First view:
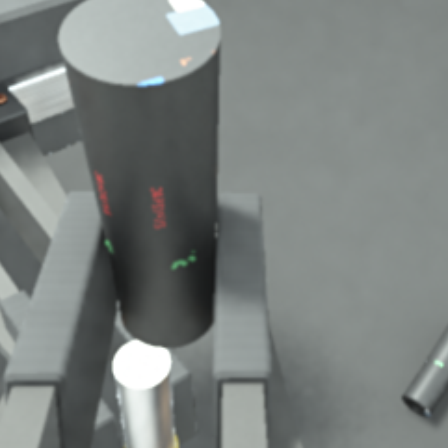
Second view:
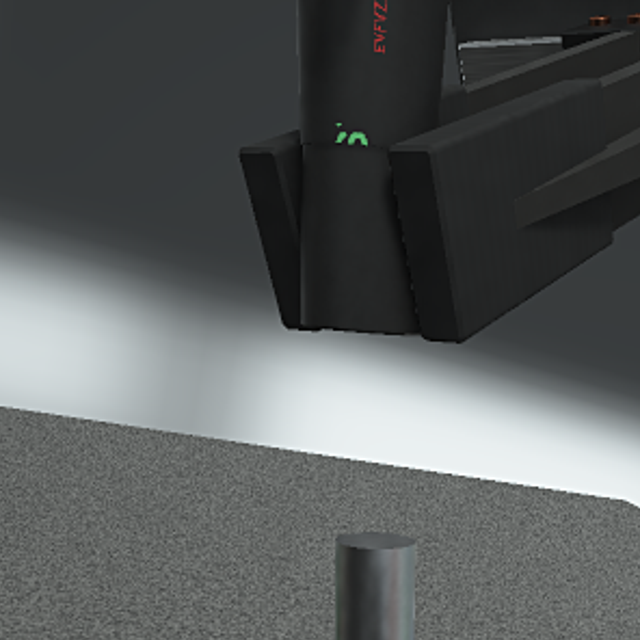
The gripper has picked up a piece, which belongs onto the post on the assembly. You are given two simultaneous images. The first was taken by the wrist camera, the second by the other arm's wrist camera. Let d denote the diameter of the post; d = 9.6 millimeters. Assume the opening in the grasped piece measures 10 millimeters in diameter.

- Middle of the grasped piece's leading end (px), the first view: (169, 308)
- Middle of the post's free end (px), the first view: (141, 363)
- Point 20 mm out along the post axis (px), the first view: (134, 295)
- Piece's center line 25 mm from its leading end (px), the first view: (158, 198)
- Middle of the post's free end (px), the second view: (375, 540)
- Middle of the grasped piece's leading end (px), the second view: (364, 330)
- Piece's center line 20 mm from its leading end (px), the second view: (369, 148)
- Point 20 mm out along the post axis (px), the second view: (377, 368)
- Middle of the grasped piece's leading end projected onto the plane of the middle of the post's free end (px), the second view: (363, 527)
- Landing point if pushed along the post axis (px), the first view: (174, 389)
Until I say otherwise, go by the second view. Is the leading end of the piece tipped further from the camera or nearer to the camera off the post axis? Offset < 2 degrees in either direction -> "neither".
neither
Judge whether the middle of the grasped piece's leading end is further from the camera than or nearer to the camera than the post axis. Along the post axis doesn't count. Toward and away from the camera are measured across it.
Further
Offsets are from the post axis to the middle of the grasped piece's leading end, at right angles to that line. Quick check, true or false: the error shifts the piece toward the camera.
False
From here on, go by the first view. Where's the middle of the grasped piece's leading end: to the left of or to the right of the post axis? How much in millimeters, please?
5 mm right
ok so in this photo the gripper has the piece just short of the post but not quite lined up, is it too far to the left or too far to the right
too far to the right
